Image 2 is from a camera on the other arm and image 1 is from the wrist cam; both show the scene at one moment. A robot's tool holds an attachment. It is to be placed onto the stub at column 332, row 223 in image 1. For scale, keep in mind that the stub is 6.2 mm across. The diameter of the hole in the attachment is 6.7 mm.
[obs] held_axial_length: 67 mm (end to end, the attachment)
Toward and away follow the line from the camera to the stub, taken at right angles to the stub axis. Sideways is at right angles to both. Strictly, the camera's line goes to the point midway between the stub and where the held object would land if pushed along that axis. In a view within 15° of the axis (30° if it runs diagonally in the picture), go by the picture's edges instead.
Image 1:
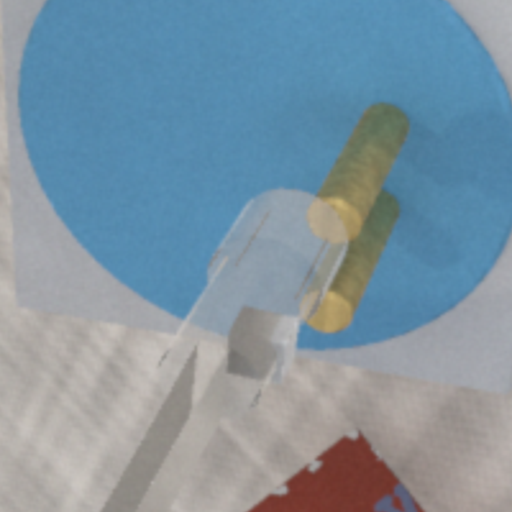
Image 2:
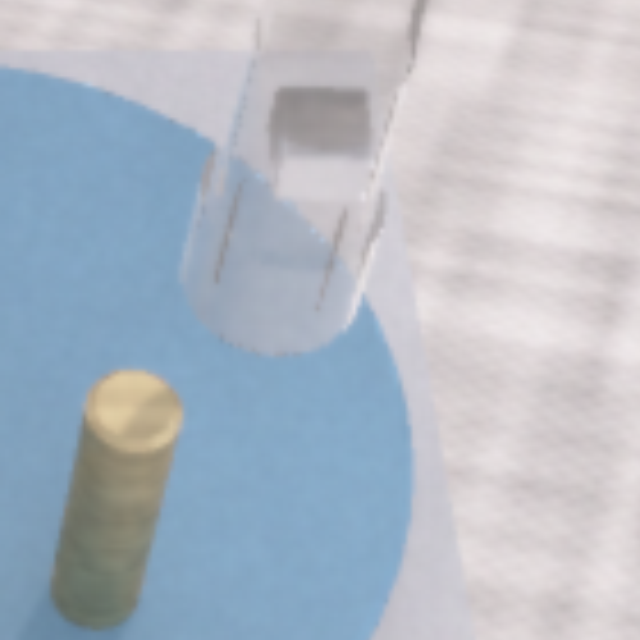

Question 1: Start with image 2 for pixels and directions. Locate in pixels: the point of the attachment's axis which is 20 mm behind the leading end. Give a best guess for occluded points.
(325, 76)
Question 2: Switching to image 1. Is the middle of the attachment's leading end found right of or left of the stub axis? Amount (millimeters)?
Left, 3.0 mm
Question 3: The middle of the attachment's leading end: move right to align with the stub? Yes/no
Yes
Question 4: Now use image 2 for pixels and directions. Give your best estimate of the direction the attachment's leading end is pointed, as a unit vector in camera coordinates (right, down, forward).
[-0.15, 0.57, 0.81]
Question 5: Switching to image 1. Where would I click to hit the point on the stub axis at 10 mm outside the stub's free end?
(304, 275)
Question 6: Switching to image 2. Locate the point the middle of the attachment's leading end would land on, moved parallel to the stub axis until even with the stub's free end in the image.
(241, 392)
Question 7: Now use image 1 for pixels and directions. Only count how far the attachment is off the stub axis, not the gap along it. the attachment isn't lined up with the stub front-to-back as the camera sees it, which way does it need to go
back, away from the camera
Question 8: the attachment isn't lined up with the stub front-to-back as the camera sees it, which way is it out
forward, toward the camera
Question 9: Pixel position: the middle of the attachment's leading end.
(294, 232)
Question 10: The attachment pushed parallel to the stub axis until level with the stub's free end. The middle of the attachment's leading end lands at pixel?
(329, 171)
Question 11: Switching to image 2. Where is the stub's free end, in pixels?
(135, 405)
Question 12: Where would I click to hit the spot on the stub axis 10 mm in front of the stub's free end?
(154, 314)
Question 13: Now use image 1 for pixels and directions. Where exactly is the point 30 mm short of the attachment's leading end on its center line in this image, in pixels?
(177, 437)
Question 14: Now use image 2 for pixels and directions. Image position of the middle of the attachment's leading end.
(270, 282)
